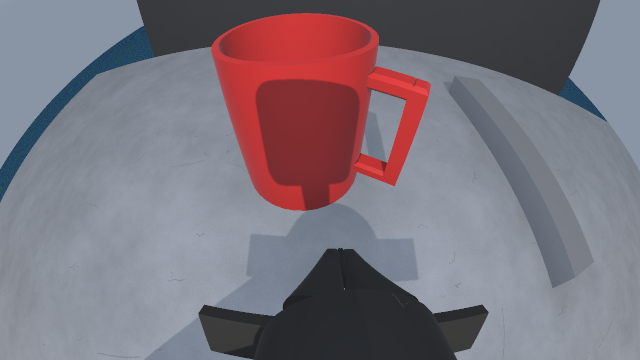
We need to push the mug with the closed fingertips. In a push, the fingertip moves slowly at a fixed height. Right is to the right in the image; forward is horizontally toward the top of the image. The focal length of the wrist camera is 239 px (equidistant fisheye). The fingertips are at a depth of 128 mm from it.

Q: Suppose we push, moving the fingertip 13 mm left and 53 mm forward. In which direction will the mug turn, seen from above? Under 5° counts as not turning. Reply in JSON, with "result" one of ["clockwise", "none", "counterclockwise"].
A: {"result": "none"}

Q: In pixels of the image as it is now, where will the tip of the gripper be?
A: (317, 177)
